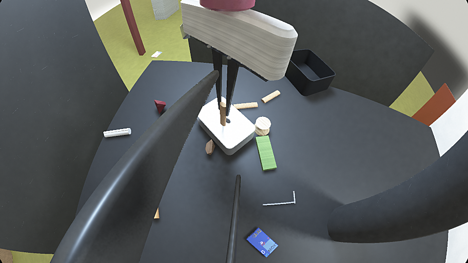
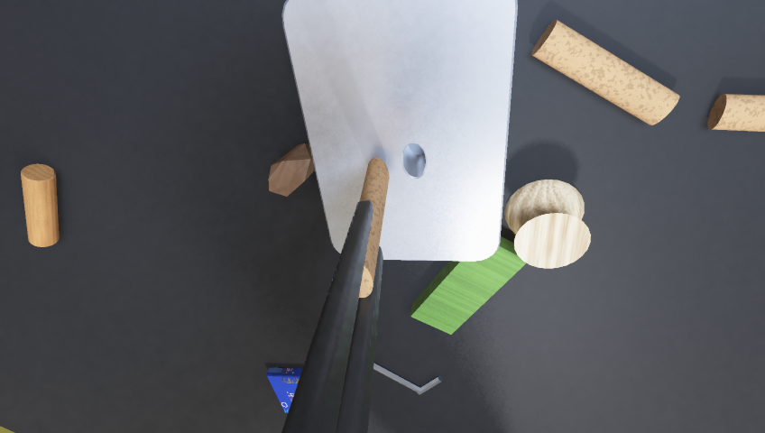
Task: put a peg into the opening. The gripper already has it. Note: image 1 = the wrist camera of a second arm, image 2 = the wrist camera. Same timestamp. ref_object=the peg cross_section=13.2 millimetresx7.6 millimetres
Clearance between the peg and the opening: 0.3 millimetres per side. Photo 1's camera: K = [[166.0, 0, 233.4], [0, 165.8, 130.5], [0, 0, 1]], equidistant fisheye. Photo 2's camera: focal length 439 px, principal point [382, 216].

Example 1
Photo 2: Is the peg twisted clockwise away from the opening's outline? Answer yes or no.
No
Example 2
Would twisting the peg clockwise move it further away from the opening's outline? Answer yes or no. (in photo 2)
No
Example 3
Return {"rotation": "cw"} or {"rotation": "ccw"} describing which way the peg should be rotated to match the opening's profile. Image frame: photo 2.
{"rotation": "cw"}
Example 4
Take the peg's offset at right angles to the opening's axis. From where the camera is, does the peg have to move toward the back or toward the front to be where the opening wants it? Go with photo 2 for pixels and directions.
front
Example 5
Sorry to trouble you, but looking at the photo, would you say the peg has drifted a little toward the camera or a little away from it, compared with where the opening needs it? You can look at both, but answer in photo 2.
away
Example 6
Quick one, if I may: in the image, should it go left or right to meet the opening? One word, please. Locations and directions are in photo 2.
right
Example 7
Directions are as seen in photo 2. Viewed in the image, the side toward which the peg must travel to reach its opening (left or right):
Right
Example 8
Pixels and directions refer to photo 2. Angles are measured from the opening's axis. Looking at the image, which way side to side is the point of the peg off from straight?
Left
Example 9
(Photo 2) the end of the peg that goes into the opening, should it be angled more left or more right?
right
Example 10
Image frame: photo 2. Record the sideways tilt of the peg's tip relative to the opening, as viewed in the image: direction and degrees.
Left, 2.4°
